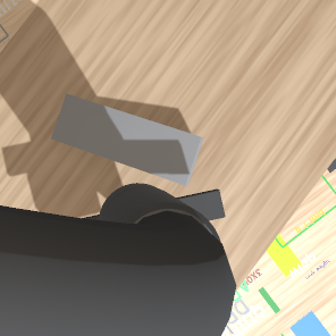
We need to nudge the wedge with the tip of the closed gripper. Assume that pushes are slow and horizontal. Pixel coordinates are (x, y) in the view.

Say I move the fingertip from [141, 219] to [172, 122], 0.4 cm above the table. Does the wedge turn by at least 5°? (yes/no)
yes
